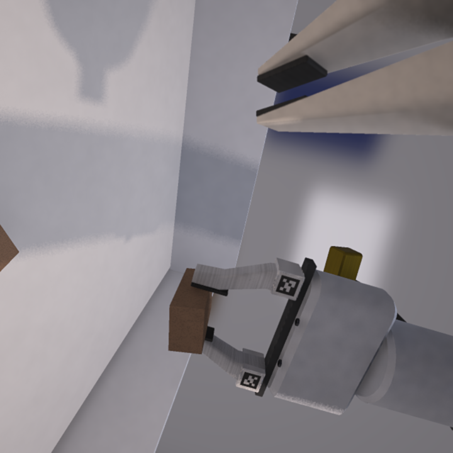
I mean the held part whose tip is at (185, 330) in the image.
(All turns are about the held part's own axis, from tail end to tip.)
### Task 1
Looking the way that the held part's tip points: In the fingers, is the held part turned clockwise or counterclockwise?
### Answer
Clockwise
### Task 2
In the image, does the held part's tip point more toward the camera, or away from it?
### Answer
Toward
